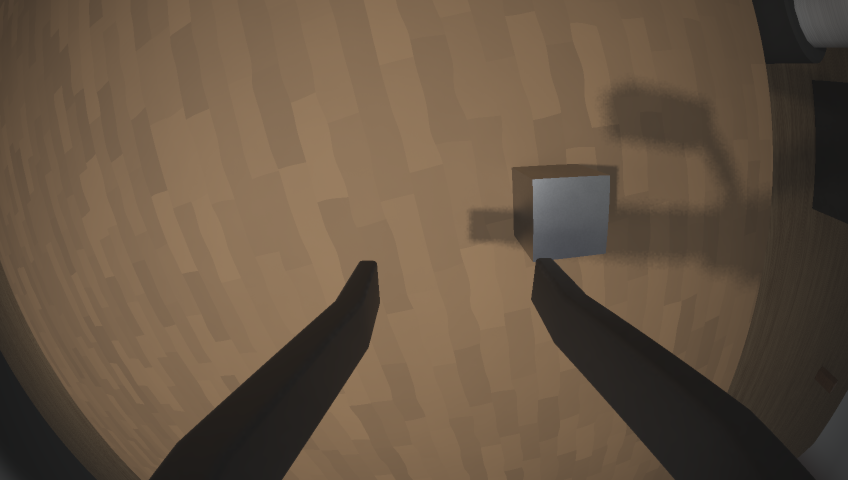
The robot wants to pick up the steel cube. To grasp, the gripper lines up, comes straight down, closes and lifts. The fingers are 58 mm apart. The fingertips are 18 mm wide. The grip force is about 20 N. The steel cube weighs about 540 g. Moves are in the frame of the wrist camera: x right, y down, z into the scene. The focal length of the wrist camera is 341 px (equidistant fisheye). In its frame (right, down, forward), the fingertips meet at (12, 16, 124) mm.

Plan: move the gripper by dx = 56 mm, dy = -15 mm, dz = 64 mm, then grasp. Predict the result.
It's held firmly, and lifts cleanly.

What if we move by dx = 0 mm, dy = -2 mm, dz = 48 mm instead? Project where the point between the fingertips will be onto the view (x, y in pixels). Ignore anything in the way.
(448, 266)

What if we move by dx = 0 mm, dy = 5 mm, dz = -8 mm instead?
(459, 299)

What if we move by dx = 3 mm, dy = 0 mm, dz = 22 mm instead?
(459, 276)

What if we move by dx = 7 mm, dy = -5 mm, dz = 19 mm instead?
(470, 264)

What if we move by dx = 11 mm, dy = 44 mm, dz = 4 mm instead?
(481, 387)

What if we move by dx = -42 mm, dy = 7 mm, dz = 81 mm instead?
(375, 277)

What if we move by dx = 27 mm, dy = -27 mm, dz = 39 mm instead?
(505, 217)

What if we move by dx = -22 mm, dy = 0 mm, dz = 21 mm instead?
(402, 276)
